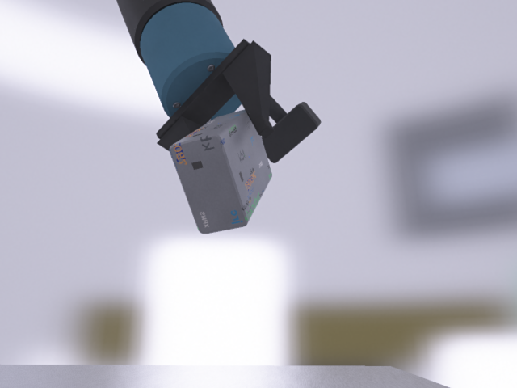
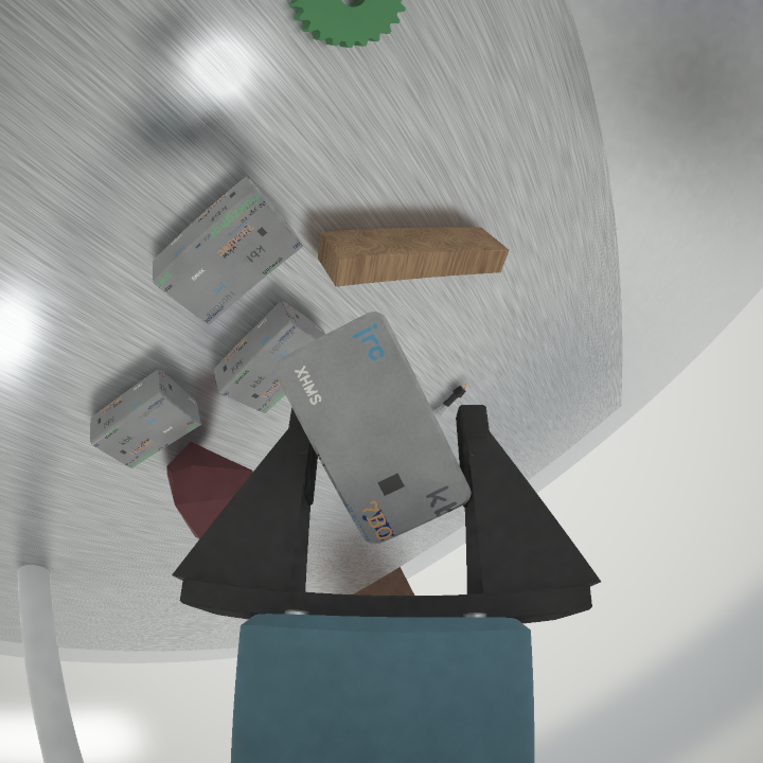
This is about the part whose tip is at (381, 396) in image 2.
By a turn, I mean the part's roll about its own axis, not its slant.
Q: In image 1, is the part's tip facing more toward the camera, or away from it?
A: Toward
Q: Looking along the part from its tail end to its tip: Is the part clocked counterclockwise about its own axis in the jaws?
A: Yes
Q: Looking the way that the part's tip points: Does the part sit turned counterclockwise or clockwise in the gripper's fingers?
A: Counterclockwise
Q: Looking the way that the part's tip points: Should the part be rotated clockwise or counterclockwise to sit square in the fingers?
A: Clockwise
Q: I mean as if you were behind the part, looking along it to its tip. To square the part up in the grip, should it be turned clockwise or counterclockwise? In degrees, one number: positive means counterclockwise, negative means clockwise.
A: -27
